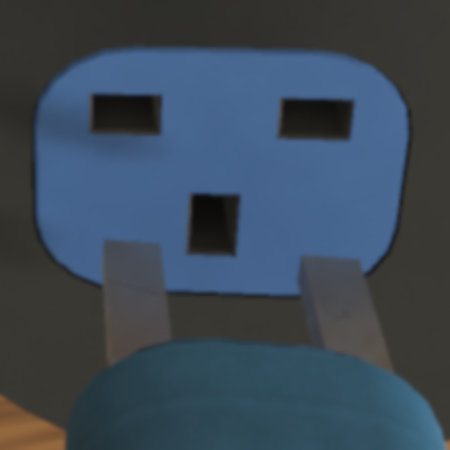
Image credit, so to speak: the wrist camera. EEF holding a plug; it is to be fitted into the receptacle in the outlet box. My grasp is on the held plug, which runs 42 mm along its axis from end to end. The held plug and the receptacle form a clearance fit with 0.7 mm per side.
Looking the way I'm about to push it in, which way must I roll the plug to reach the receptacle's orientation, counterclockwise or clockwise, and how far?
Counterclockwise, 3.3°.

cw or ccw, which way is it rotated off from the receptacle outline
cw

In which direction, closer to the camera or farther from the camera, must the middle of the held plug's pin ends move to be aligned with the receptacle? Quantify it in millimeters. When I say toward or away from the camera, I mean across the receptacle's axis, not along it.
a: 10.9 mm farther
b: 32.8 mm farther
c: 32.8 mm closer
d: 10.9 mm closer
d

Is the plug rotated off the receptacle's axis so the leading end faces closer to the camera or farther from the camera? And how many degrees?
0.0°

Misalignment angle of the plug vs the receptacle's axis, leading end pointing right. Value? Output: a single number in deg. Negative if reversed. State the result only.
0.0

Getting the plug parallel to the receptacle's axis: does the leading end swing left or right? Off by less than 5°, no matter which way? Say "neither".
neither
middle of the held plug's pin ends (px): [219, 318]
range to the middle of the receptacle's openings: 15.7 cm
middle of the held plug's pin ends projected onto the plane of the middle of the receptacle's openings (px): [207, 247]
